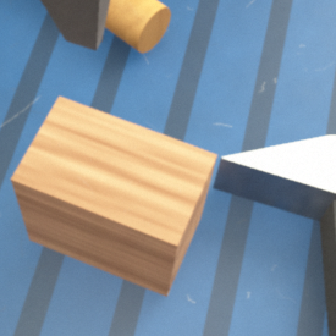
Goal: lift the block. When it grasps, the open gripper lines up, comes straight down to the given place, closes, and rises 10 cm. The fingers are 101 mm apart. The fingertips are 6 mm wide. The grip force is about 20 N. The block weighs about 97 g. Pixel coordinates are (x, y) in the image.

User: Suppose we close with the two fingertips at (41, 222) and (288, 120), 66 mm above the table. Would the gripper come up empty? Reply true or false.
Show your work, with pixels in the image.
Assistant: Way in: clear.
Between the pads: nothing. They close 9 mm short of it.
Answer: true
